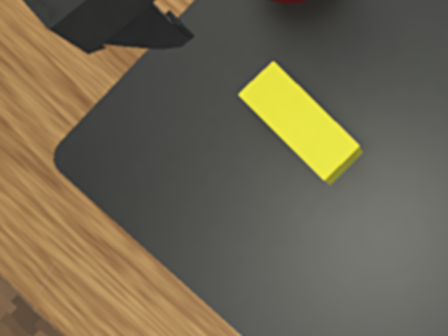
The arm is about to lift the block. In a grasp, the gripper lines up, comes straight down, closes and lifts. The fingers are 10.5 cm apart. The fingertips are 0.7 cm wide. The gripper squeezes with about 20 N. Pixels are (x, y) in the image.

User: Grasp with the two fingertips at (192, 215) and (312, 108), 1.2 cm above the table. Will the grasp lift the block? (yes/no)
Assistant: no
